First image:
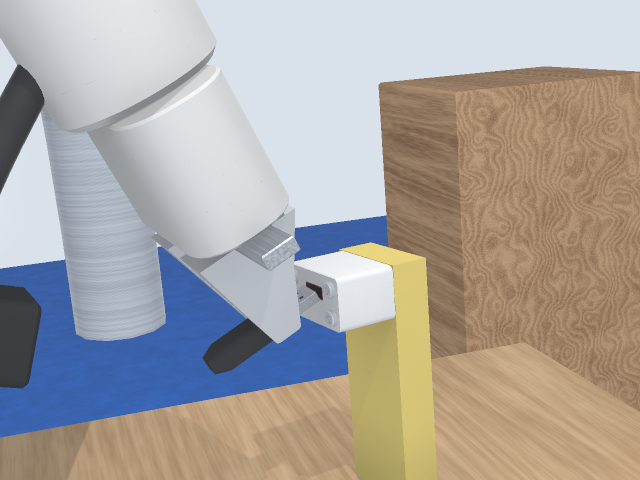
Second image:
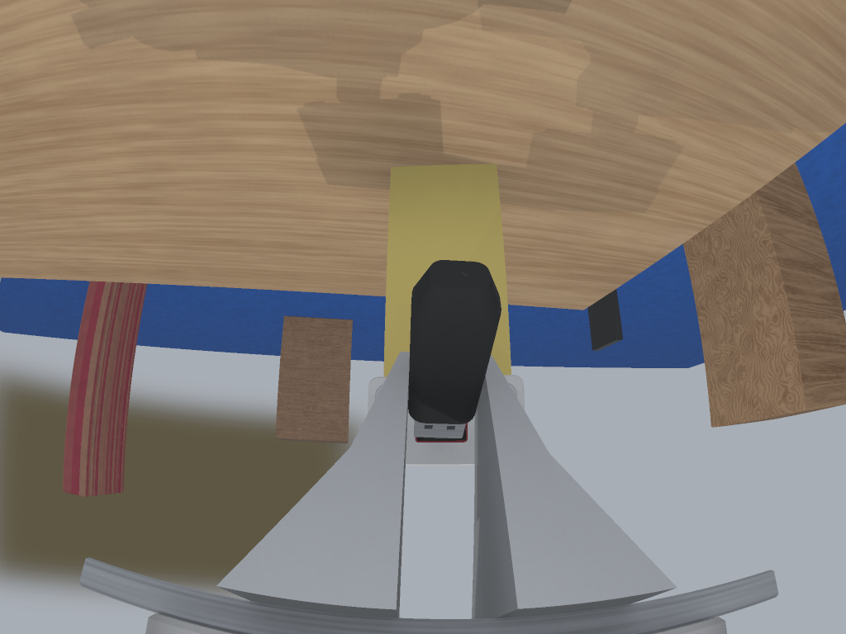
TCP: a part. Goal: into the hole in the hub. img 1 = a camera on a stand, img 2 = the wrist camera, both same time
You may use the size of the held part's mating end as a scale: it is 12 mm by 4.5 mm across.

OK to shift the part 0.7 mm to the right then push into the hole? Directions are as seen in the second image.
Not yet. Swing the part's tail end 6 degrees to the left and 25 degrees toward the bottom of the picture, pivoting on its tip. Then make that move, and guide it straight in.

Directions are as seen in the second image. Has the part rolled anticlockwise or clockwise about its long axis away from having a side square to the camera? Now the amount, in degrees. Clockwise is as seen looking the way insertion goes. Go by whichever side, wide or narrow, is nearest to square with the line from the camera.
7 degrees anticlockwise
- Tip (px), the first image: [312, 292]
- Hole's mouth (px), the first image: [314, 290]
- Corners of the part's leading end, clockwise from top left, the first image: [303, 284], [315, 291], [320, 300], [308, 292]
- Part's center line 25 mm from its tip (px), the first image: [263, 327]
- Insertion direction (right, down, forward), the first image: [0.85, -0.18, 0.49]
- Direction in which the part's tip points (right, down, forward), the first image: [0.79, -0.55, 0.26]
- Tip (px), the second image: [438, 430]
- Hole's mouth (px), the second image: [441, 431]
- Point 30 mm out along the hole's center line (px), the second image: [436, 422]
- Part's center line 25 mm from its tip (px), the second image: [446, 372]
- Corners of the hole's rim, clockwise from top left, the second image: [416, 422], [465, 421], [465, 440], [416, 440]
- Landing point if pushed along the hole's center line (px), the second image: [438, 430]
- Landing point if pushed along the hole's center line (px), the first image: [315, 291]
